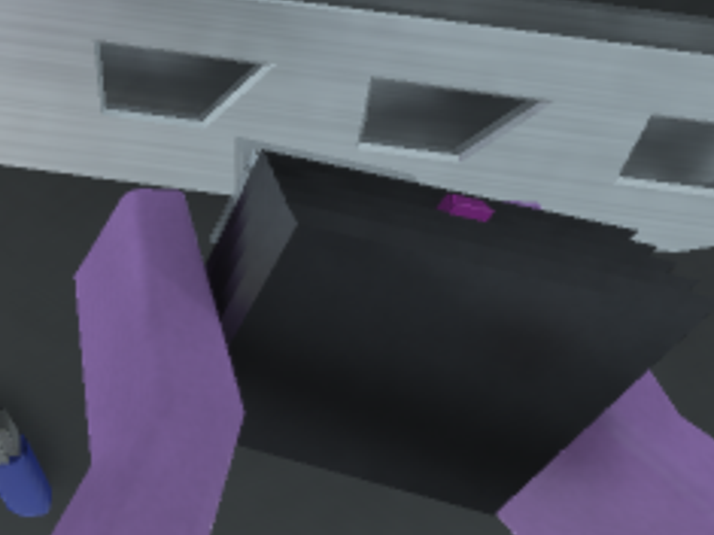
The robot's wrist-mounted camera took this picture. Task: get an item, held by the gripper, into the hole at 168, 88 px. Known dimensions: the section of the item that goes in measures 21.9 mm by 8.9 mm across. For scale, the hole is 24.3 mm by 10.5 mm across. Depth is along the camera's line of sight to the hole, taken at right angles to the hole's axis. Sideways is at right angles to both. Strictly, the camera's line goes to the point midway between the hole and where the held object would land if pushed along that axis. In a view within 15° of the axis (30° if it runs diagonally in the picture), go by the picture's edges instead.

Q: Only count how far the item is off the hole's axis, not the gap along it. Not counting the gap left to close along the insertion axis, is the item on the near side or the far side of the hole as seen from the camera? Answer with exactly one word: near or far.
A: far
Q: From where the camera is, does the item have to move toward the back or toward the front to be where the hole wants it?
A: front
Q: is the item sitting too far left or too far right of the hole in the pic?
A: too far right
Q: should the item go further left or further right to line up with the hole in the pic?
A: further left
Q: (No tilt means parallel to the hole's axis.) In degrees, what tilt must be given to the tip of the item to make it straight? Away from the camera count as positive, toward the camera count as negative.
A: -16.8°
